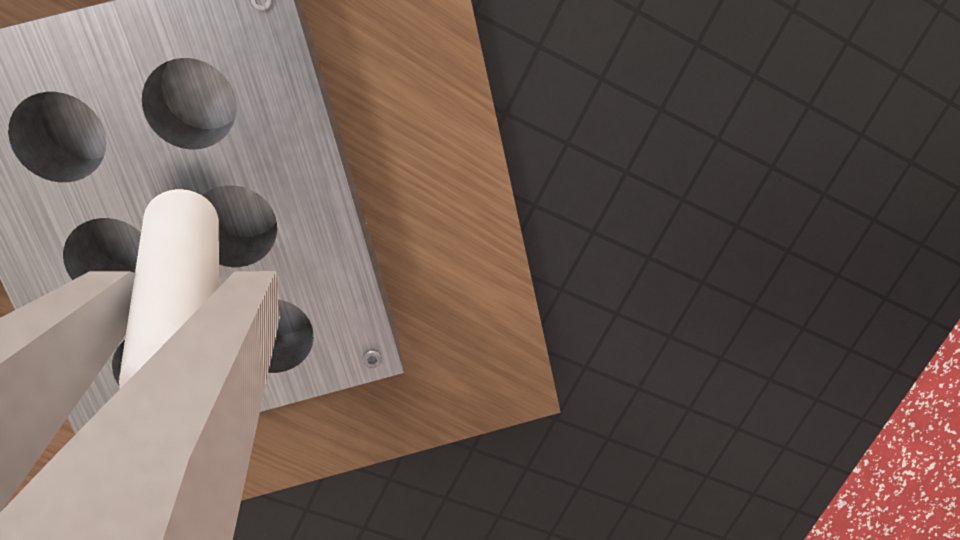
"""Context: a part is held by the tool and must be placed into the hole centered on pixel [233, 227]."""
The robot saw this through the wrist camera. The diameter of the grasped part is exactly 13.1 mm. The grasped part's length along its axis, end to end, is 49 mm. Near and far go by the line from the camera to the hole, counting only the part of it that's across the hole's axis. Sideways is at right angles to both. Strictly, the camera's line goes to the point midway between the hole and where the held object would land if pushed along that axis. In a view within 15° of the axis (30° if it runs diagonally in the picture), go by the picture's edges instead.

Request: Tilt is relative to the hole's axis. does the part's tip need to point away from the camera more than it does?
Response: yes
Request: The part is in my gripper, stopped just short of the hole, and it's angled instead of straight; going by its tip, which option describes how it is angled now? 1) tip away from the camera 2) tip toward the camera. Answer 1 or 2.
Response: 2
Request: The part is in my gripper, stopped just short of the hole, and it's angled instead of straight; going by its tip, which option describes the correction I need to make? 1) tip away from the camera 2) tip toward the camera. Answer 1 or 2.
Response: 1
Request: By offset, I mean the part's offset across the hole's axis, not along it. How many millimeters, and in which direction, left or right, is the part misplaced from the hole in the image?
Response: 8.9 mm, left
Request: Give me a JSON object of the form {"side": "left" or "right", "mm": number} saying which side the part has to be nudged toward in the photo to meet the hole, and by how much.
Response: {"side": "right", "mm": 8.9}
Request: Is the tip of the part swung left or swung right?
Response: It's swung left.
